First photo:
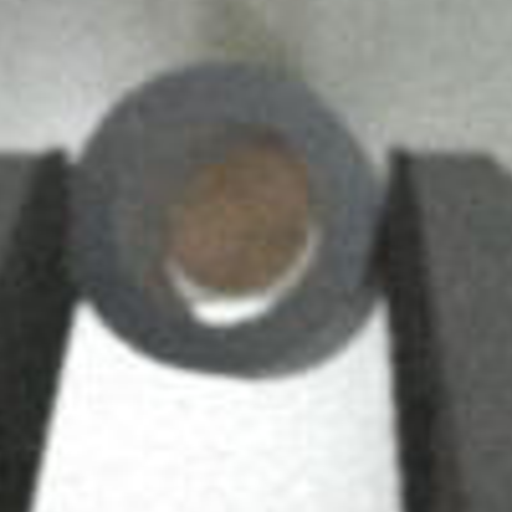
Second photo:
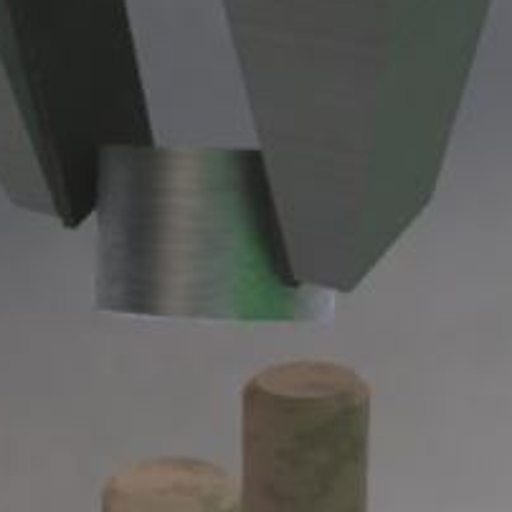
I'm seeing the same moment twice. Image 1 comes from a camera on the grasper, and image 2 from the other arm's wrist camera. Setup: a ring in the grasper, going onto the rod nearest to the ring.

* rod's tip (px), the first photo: (231, 223)
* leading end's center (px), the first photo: (256, 241)
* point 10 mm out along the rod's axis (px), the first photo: (212, 246)
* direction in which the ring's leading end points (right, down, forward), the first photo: [0.16, 0.13, 0.98]
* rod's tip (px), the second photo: (170, 479)
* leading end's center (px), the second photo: (210, 315)
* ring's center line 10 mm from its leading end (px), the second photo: (220, 174)
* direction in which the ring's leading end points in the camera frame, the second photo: [-0.04, 0.98, 0.18]
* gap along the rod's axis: 13 mm
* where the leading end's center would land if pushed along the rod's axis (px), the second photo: (211, 484)
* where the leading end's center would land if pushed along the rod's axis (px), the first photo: (276, 210)

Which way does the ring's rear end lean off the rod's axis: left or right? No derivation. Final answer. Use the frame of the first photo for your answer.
left

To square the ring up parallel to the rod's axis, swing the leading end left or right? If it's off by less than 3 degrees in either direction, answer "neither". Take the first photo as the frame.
left

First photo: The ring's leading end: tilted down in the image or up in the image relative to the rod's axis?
down
